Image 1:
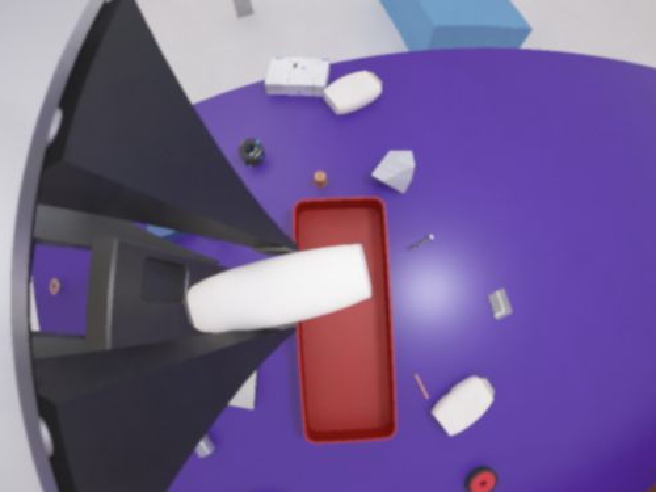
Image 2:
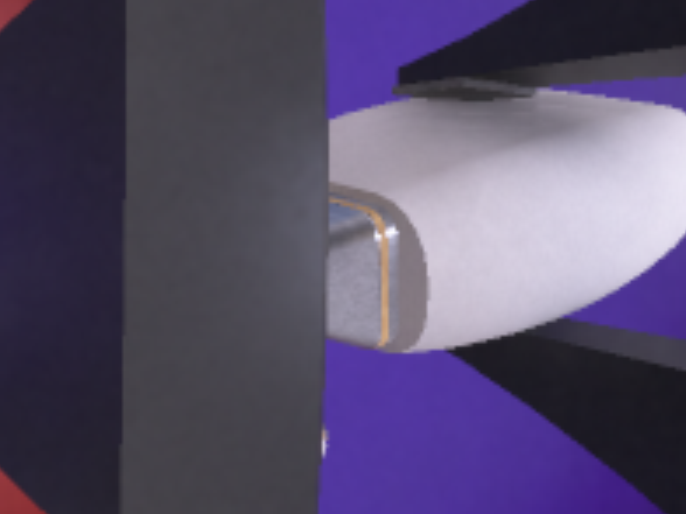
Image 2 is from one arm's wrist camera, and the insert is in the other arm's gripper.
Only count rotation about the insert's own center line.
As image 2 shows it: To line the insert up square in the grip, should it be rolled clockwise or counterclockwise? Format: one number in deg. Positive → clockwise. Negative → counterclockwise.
-9
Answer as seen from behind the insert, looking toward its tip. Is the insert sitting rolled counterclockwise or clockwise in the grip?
Counterclockwise
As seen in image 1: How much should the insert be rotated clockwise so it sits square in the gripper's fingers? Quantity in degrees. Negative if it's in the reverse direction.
9
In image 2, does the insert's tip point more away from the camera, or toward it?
Toward
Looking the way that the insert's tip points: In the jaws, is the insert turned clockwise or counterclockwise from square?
Counterclockwise
